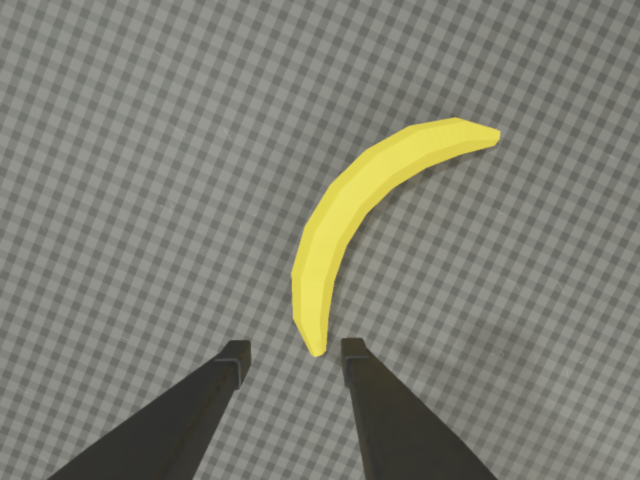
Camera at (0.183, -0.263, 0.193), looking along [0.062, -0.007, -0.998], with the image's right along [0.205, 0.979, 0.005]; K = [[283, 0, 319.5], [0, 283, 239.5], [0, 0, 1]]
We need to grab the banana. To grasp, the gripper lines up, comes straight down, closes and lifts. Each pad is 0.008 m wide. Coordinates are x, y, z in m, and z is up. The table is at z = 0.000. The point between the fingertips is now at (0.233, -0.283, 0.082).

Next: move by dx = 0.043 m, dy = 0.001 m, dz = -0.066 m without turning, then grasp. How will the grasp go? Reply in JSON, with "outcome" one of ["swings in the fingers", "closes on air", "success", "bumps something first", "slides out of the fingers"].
{"outcome": "closes on air"}
